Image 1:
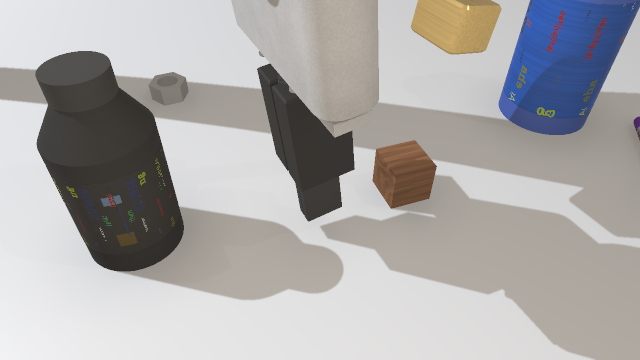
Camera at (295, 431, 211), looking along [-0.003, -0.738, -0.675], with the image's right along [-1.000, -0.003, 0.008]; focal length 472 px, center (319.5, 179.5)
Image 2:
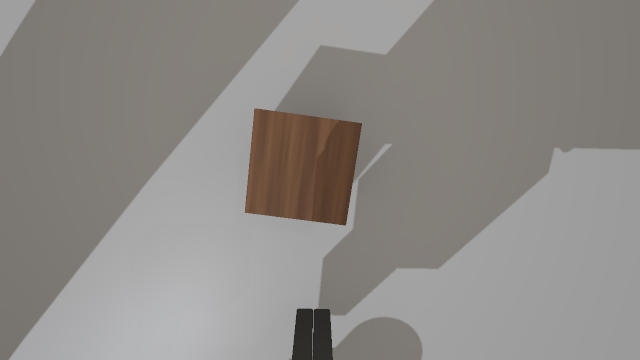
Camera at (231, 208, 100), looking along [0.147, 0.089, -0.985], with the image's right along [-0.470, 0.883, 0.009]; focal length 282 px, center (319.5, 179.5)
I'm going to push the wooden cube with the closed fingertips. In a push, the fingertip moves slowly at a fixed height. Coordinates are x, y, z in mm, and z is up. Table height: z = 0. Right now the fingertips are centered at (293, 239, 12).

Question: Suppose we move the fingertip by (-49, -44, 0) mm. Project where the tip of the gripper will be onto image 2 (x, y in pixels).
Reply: (260, 147)

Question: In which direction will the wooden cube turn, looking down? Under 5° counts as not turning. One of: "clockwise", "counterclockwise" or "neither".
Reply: clockwise

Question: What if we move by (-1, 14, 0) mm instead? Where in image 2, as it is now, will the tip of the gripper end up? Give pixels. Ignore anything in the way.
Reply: (350, 346)

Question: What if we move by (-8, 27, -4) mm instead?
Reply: (389, 338)

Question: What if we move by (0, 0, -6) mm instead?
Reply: (313, 322)

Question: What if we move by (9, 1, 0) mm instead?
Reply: (303, 353)
